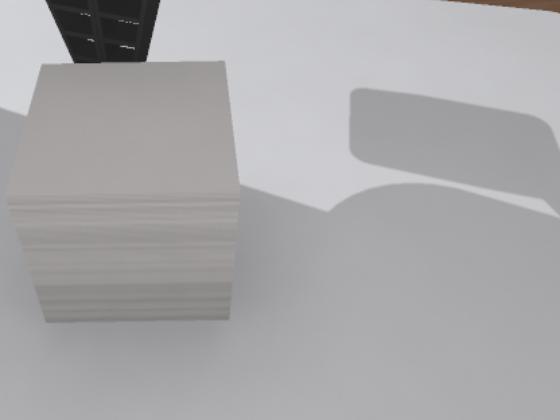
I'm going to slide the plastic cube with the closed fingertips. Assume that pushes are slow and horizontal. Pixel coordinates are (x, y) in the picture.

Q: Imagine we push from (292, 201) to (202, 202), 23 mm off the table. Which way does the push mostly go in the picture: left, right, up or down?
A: left

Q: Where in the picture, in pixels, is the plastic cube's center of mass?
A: (135, 191)

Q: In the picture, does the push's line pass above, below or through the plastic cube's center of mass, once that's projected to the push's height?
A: Through it

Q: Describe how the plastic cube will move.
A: It slides along with almost no turn.
